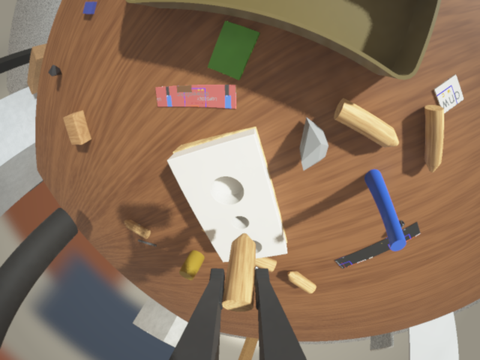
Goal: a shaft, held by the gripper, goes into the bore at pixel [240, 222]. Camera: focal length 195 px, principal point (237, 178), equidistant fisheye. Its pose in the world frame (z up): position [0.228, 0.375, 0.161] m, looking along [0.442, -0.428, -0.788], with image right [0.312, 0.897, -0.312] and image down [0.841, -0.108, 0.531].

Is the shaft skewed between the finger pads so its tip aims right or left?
right

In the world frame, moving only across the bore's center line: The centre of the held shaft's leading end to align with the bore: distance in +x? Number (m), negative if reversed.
0.023

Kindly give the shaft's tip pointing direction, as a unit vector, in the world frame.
[0.00, -0.24, -0.97]

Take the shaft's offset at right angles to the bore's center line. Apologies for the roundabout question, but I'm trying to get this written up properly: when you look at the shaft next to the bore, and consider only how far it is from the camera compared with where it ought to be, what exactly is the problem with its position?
It's too close to the camera

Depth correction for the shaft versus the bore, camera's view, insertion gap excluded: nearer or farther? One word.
farther

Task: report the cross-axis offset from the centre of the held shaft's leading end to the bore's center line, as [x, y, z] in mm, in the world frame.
[23.3, -14.7, 3.4]
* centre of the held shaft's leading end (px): (244, 235)
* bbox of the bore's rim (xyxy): [231, 215, 249, 229]
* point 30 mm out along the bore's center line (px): (237, 244)
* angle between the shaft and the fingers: 5°
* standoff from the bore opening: 0.043 m
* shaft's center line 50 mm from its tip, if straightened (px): (237, 292)
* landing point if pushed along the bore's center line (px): (247, 202)
